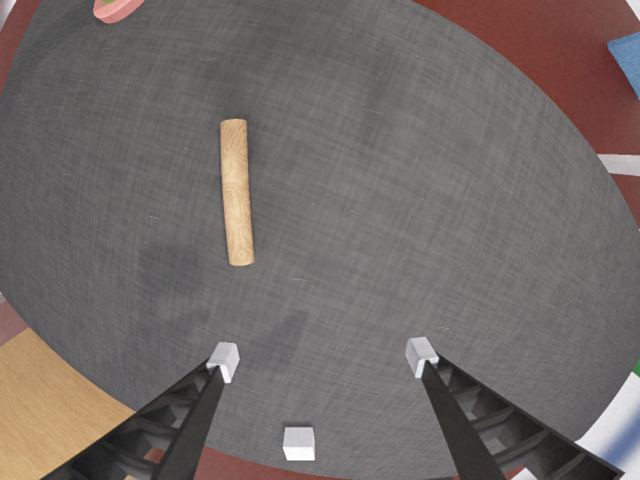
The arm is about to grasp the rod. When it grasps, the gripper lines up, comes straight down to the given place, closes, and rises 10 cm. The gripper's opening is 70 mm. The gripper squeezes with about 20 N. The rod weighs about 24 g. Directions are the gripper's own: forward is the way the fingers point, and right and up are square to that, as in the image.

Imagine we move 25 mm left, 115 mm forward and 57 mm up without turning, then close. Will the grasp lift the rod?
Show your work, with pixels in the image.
Open fingertips: [242, 196] and [331, 193]
Their height above the table: 9 mm
Way in: a finger hits the rod at [232, 203].
Answer: No.

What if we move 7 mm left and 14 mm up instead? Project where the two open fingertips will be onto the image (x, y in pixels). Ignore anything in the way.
[217, 323] and [394, 321]

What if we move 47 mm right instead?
[351, 352] and [495, 331]

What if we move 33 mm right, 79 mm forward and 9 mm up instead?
[317, 268] and [417, 264]

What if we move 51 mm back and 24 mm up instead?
[163, 397] and [483, 389]

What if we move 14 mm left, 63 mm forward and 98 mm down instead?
[263, 397] and [349, 396]

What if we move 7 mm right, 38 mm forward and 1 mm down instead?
[269, 311] and [397, 307]

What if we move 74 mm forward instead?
[267, 284] and [371, 281]

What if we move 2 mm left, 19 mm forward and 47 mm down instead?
[258, 393] and [381, 391]
